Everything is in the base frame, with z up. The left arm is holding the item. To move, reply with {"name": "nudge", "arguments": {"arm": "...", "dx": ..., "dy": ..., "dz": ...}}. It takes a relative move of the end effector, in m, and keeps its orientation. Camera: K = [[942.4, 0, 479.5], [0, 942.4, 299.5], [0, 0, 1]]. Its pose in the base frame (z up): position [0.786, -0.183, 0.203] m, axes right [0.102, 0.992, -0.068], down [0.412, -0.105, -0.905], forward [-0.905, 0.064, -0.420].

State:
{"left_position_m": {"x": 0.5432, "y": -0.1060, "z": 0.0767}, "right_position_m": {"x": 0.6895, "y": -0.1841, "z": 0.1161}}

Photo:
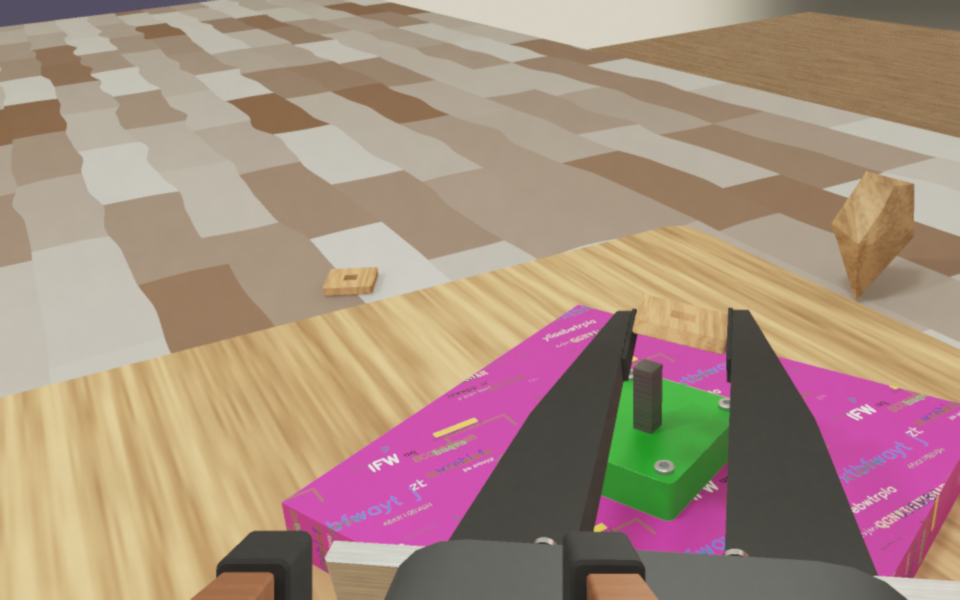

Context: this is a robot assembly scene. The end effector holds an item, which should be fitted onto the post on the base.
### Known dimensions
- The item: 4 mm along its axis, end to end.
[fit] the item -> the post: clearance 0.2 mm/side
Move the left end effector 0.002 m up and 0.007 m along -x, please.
{"name": "nudge", "arguments": {"arm": "left", "dx": -0.0070, "dy": 0.0000, "dz": 0.0020}}
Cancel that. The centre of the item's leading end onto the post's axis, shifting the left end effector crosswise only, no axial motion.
{"name": "nudge", "arguments": {"arm": "left", "dx": -0.0123, "dy": -0.0061, "dz": 0.0000}}
